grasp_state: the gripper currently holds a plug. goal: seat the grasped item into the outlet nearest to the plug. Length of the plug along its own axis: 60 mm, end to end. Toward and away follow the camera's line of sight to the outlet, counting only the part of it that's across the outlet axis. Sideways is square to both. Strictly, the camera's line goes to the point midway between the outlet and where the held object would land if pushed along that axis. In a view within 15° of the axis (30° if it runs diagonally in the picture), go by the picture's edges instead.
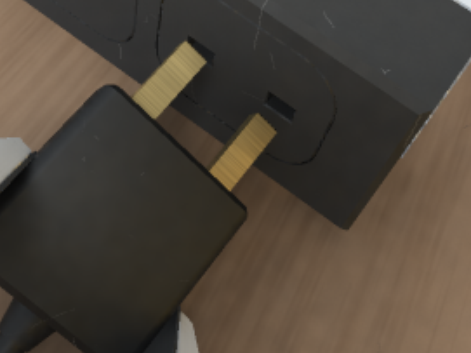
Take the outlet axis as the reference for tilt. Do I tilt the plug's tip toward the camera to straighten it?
No.
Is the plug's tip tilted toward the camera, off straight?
Yes.
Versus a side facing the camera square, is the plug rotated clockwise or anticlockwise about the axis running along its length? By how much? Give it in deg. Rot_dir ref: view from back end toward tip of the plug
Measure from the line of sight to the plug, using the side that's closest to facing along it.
12° clockwise
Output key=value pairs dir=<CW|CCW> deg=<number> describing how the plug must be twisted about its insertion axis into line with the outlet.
dir=CCW deg=27
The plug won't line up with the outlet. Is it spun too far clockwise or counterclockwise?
It's spun 27° too far clockwise.
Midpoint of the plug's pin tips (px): (230, 87)
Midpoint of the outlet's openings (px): (239, 79)
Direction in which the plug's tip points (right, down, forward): [0.58, -0.72, 0.36]
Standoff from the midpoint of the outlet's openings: 3 mm
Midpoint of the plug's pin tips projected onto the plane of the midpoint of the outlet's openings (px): (238, 78)
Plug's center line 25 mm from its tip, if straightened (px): (156, 161)
